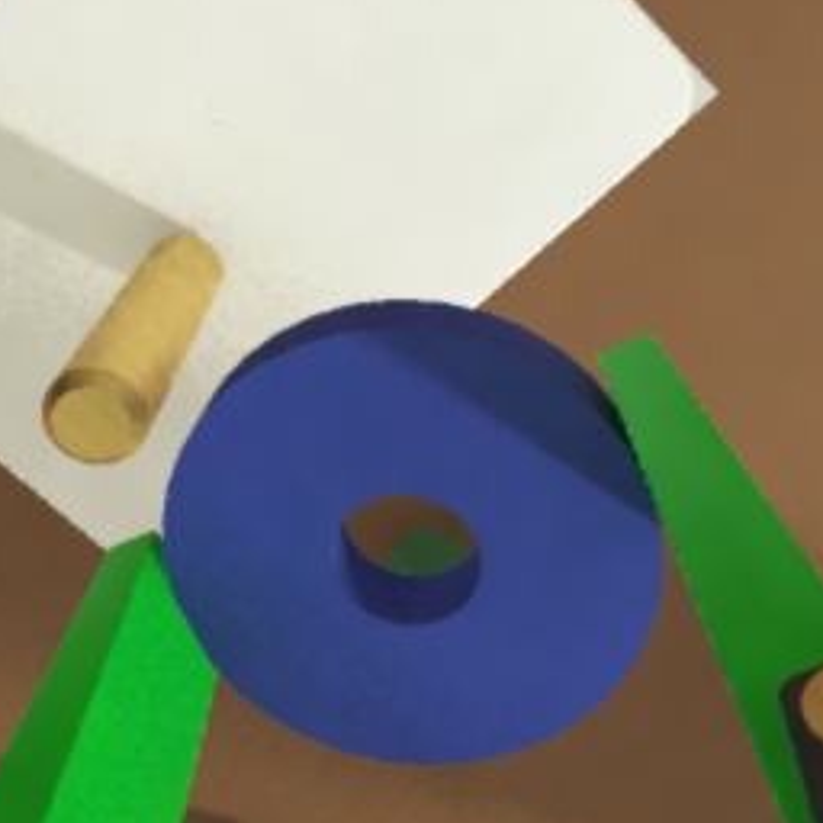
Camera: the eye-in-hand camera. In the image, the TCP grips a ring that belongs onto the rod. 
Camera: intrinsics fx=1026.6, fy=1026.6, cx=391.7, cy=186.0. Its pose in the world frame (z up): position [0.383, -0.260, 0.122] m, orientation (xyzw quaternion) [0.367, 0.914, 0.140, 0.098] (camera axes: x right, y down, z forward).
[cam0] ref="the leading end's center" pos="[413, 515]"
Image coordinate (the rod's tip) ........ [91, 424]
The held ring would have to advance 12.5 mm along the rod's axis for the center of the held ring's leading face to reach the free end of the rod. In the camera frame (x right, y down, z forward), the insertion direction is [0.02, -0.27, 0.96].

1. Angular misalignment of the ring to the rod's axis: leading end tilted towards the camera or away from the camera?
Towards

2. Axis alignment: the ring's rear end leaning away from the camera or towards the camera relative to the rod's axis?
Away

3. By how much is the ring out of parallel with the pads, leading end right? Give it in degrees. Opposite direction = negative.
4.8

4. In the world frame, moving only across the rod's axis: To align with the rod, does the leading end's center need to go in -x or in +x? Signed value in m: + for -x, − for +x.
-0.0230

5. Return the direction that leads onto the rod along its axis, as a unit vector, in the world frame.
[0.08, 0.00, -1.00]

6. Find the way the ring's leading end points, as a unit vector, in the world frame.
[0.01, 0.06, -1.00]

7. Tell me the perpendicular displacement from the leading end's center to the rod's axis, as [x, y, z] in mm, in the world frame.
[23.0, -26.1, 1.9]

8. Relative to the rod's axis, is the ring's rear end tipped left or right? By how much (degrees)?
Left, 4.9 degrees

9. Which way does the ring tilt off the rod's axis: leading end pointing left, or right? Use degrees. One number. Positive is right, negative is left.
4.9
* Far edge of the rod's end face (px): [82, 458]
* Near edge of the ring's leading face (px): [486, 310]
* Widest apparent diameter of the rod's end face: 81 px
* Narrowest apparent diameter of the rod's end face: 70 px
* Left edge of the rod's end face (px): [51, 413]
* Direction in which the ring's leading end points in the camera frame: [0.11, -0.28, 0.96]
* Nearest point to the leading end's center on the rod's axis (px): [52, 488]
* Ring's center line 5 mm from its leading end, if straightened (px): [413, 547]
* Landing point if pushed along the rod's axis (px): [413, 448]
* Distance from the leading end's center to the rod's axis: 0.0348 m
